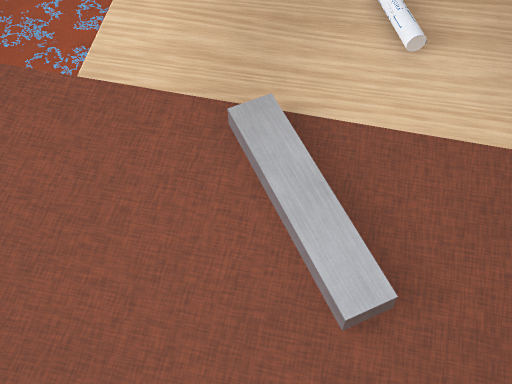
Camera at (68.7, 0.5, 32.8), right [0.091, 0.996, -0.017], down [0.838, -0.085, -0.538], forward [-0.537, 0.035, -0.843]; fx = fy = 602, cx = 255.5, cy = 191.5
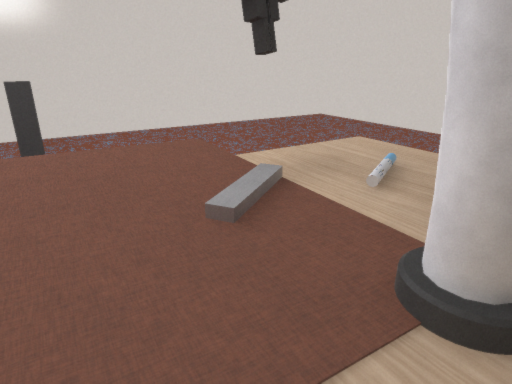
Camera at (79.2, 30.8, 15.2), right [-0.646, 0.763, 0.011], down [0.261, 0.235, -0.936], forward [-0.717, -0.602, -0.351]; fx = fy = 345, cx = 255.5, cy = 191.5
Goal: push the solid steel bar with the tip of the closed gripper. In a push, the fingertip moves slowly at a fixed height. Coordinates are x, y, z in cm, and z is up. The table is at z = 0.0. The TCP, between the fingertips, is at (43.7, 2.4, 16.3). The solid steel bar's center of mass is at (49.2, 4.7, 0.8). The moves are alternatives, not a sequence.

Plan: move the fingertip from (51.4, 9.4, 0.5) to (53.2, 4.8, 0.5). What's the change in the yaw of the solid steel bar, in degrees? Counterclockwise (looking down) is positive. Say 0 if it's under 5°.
-27

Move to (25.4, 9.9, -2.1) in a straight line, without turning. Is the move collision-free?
No.

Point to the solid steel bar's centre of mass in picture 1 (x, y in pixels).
(303, 200)

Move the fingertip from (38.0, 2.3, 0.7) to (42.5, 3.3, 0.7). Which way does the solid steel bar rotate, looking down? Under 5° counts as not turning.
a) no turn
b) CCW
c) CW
a

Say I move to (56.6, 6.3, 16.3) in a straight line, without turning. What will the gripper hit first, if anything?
Nothing

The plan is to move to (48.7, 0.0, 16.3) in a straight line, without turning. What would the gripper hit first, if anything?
Nothing

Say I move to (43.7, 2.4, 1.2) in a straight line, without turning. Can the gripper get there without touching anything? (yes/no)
no

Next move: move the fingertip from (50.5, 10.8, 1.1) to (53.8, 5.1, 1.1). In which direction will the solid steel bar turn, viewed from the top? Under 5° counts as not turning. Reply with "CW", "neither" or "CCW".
CW

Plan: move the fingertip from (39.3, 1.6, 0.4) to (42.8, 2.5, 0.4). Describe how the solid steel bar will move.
It slides along with almost no turn.

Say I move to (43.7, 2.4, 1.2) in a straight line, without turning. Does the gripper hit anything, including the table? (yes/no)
yes

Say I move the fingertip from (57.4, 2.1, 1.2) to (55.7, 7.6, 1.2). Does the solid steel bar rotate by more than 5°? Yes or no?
Yes

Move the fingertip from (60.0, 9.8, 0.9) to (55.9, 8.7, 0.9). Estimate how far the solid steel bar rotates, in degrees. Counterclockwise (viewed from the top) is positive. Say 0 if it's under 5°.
0

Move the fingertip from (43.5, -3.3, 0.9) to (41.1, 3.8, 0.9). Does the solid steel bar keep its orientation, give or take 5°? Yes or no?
No

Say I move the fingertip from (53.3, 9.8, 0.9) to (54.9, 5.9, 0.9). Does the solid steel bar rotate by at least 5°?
Yes.

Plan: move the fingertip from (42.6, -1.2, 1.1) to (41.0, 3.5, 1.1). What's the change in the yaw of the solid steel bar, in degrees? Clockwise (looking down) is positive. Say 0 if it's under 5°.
20
